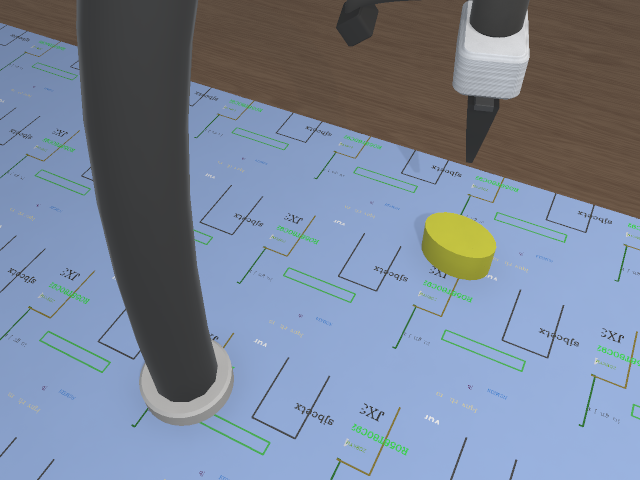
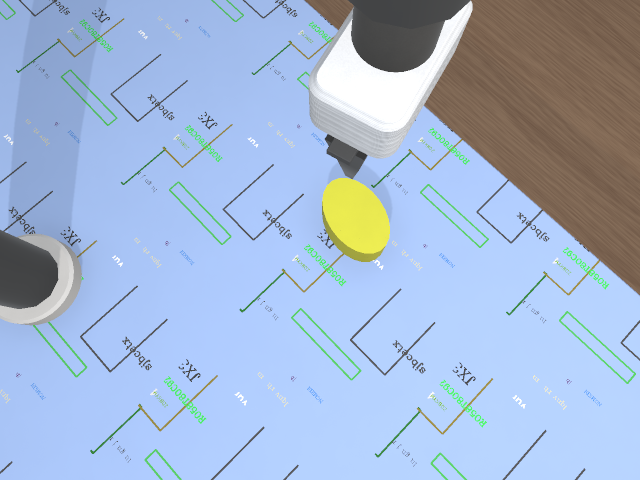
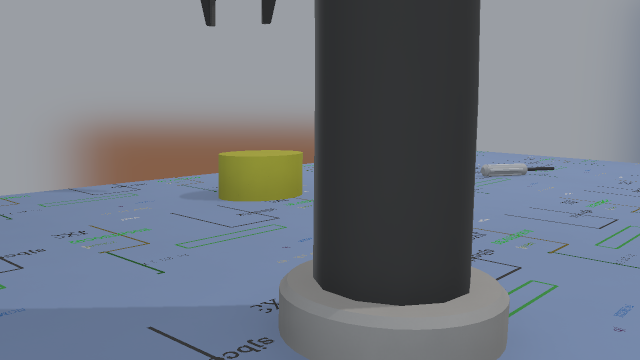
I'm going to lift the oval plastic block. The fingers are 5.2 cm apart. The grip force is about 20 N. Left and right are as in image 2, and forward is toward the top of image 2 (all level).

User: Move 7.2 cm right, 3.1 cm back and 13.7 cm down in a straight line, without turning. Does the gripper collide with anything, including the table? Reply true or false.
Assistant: false
